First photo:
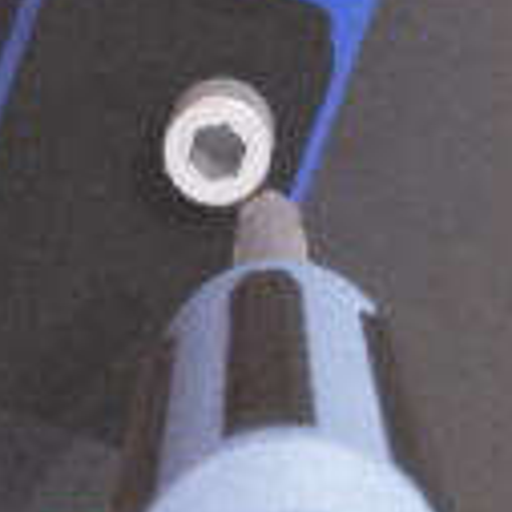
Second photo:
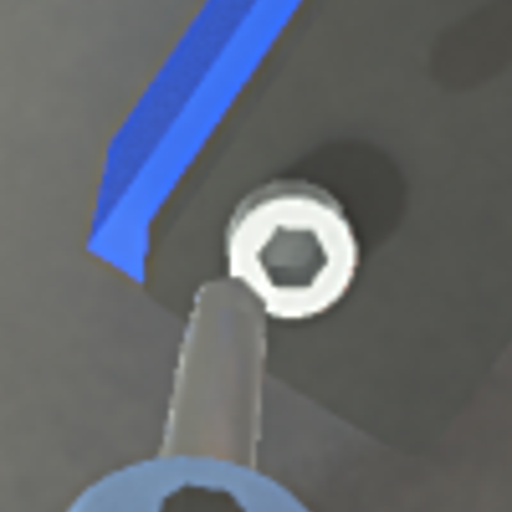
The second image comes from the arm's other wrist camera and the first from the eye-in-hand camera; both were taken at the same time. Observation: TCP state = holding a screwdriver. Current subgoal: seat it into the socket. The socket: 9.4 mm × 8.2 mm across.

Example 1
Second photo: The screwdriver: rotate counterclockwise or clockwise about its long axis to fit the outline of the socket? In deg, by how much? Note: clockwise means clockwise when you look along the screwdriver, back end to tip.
clockwise, 18 degrees
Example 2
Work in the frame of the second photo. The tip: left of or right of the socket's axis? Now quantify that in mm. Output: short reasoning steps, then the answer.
Tip at [229, 307], socket at [293, 258]
Gap along the axis ≈ 27.0 mm
Pushed straight in, it lands at [224, 247]
Its miss has a component of 68.3 px left
Scale that way ≈ 7.91 px/mm
Offset = 68.3 / 7.91 = 8.6 mm
So: left, 8.6 mm
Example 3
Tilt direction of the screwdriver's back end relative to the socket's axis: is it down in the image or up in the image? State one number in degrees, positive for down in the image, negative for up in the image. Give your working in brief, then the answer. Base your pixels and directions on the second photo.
Tip at [229, 307]
30 mm back along its center line: [212, 428]
If it were straight, that would be at [236, 395]
The difference has a component of 34.4 px down in the image
At about 9.6 px/mm, that's 34.4 / 9.6 = 3.6 mm
Its back end leans asin(3.6 / 30) = 7° that way, so its tip points up in the image
So: 7
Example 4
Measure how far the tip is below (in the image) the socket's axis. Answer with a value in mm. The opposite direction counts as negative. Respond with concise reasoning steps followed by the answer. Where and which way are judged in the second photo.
Tip at [229, 307], socket at [293, 258]
Gap along the axis ≈ 27.0 mm
Pushed straight in, it lands at [224, 247]
Its miss has a component of 10.9 px up in the image
Scale that way ≈ 7.56 px/mm
Offset = 10.9 / 7.56 = 1.4 mm
So: -1.4
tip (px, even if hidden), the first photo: [269, 222]
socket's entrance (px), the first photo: [217, 152]
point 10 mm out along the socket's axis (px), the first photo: [212, 177]
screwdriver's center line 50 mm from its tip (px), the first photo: [275, 361]
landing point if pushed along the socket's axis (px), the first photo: [275, 147]
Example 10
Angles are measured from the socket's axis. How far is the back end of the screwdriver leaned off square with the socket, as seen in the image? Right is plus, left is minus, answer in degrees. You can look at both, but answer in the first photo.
2°
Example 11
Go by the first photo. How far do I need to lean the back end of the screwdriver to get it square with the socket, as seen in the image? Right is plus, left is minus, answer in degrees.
-2°
